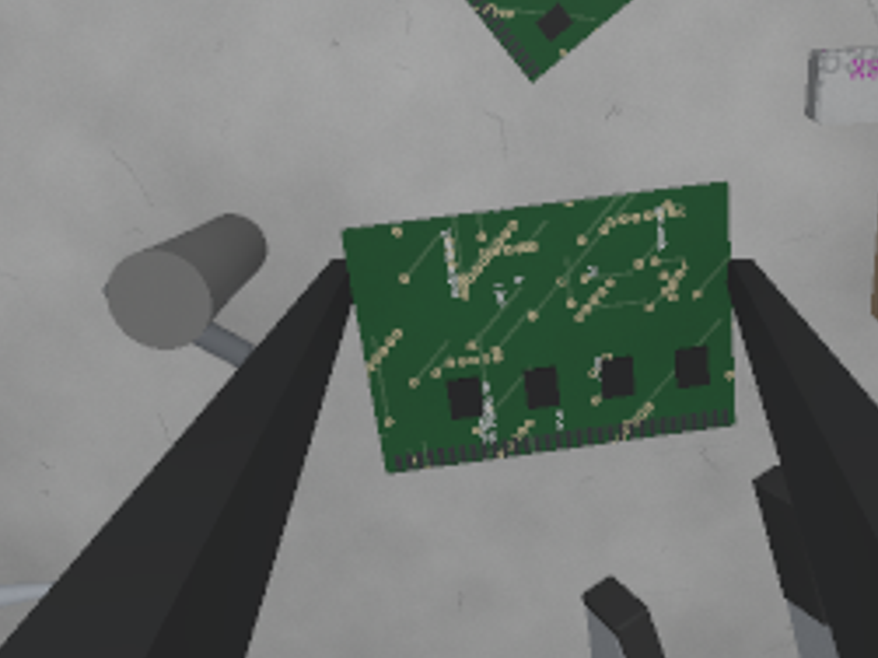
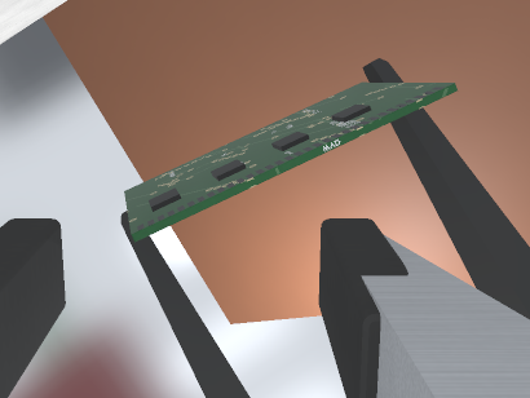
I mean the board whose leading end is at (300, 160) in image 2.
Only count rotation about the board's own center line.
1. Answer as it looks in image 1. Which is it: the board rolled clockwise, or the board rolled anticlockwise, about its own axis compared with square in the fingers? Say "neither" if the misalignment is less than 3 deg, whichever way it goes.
Anticlockwise
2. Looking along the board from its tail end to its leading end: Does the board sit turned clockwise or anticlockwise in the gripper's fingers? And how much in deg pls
6 deg anticlockwise
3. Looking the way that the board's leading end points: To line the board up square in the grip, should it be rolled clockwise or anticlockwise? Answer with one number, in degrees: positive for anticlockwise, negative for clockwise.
-6
